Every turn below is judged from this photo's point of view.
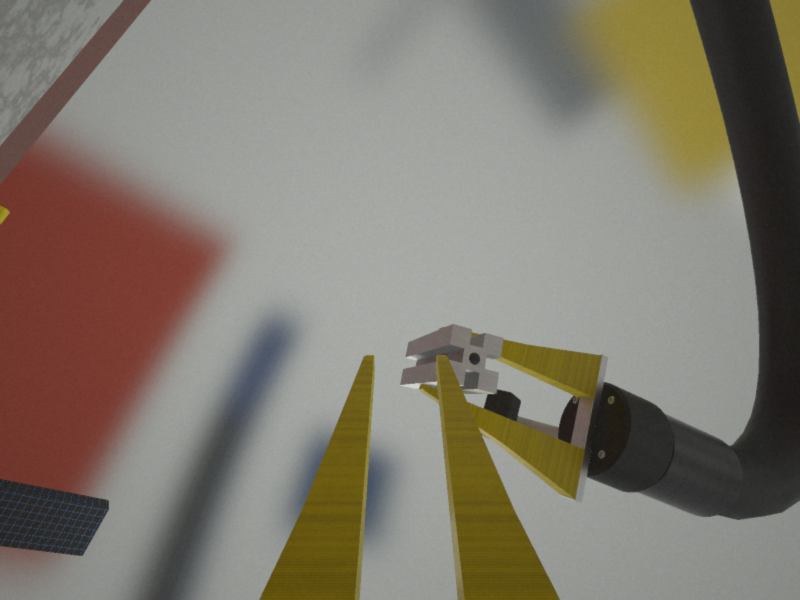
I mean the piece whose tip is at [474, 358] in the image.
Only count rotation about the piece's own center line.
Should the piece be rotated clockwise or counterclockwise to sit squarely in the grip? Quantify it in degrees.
clockwise, 9 degrees
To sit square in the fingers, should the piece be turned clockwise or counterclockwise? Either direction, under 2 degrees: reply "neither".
clockwise
